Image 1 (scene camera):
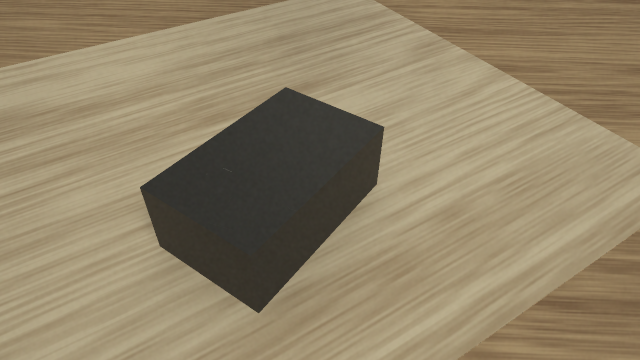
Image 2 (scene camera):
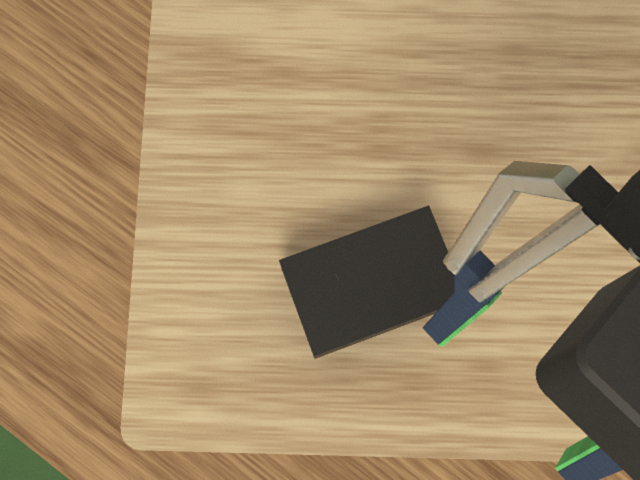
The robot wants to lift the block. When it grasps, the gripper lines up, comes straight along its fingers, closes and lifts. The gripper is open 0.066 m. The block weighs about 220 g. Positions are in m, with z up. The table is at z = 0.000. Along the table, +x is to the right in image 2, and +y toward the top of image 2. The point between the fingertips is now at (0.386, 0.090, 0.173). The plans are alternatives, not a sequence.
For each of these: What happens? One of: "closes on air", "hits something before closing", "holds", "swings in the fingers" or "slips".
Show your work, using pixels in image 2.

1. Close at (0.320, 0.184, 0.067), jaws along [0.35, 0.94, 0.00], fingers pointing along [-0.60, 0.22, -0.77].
Open fingertips: (319, 284) and (358, 180)
Their height above the table: 0.067 m
Way in: clear.
Between the pads: nothing. They close 0.031 m short of it.
Answer: closes on air

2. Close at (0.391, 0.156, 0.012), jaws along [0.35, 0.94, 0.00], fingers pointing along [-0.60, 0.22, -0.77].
Open fingertips: (431, 341) and (464, 245)
Their height above the table: 0.012 m
Way in: clear.
The fingers overlap it by 0.022 m from their tips.
They meet a corner or a slope.
That's too steep for friction to hold.
Answer: slips
